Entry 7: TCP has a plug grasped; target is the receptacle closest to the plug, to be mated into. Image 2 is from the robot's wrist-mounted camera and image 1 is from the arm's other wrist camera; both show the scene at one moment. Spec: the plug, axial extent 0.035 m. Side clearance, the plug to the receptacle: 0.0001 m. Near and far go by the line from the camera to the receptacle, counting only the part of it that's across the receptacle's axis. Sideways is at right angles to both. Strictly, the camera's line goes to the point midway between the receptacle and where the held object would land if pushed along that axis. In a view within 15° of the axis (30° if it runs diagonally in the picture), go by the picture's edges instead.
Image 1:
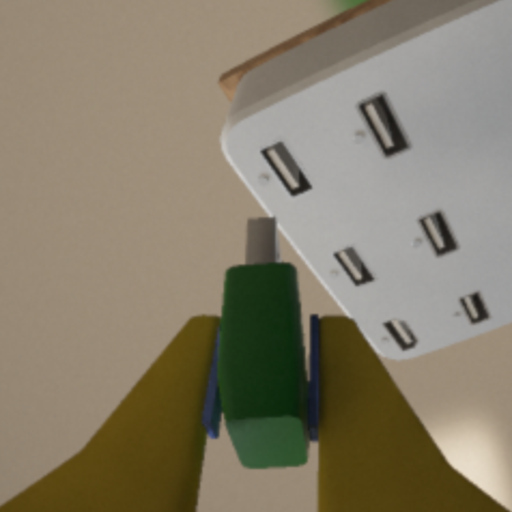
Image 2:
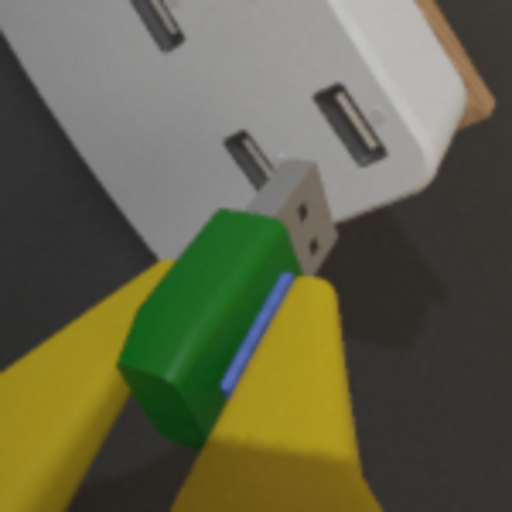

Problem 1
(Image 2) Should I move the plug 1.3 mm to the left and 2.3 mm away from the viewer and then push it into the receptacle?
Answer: Not yet. Swing the plug's rear end 6° toward the viewer, pivoting on its leading end. Roll it 25° anticlockwise, as seen from its rear end. Then make that move, and push it straight in.

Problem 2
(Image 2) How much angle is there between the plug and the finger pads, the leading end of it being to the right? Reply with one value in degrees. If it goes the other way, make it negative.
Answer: 6
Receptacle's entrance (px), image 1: (287, 170)
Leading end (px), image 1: (265, 246)
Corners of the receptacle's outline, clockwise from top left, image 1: (259, 150), (281, 140), (313, 188), (292, 197)
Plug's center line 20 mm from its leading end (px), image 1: (266, 345)
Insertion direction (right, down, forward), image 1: [-0.01, -0.54, 0.84]
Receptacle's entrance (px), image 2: (350, 125)
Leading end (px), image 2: (312, 198)
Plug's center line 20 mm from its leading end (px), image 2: (234, 310)
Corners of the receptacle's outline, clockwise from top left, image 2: (315, 97), (339, 85), (385, 153), (361, 164)
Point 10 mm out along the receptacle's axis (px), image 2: (325, 162)
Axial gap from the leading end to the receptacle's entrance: 19.8 mm
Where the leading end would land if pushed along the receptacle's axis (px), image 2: (364, 120)
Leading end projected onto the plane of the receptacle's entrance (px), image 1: (274, 174)
